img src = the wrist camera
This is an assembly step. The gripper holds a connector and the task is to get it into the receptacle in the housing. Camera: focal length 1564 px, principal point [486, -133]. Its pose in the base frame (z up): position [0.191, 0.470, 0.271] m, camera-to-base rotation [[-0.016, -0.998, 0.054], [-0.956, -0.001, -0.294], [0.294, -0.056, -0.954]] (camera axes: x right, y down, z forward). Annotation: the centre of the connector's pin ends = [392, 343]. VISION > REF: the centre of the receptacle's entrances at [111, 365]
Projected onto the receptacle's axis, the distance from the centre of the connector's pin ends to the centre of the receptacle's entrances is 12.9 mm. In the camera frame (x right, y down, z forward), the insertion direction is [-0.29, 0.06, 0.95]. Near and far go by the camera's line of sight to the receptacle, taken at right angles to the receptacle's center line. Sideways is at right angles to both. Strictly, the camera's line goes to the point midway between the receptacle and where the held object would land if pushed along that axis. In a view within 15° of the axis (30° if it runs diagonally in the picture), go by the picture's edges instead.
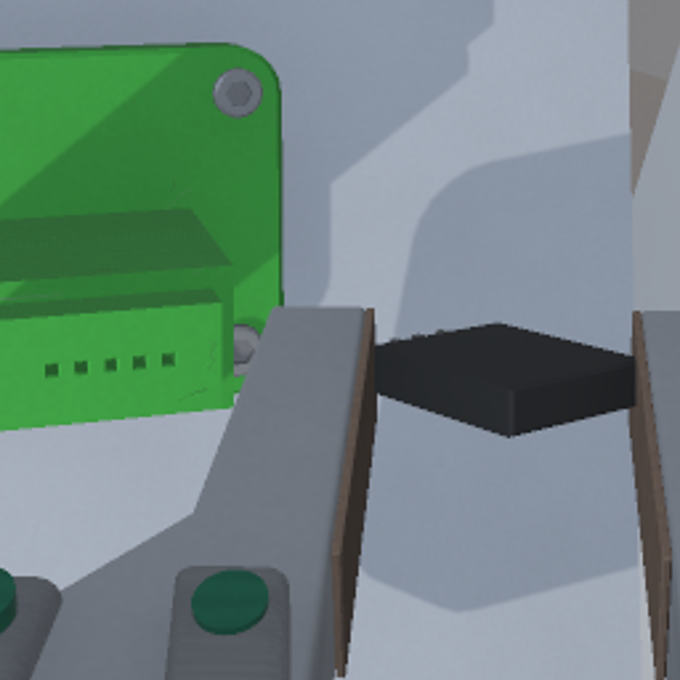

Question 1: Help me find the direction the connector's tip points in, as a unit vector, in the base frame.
[-0.01, 0.39, -0.92]
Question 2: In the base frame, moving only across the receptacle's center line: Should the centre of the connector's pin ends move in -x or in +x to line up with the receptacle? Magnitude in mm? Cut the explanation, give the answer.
-x, 2.9 mm
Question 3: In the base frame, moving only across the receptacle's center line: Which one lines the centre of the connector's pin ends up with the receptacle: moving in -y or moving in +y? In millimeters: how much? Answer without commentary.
+y, 22.7 mm
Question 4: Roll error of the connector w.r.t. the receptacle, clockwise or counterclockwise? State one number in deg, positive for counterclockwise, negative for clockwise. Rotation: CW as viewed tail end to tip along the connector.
-1
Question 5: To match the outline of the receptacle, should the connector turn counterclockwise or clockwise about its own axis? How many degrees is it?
counterclockwise, 1°
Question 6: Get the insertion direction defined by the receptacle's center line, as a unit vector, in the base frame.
[0.00, 0.00, -1.00]
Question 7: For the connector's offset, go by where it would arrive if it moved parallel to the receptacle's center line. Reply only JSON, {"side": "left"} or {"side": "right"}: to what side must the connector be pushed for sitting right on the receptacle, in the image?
{"side": "left"}
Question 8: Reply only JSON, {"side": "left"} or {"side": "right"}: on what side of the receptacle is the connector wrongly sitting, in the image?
{"side": "right"}
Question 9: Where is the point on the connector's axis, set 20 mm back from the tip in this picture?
[549, 388]
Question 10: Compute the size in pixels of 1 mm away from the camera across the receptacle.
10.9
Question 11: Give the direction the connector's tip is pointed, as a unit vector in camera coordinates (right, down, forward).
[-0.64, 0.06, 0.76]
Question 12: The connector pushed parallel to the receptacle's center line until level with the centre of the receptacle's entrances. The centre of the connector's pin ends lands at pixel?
[359, 310]
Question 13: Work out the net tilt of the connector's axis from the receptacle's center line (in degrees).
23°
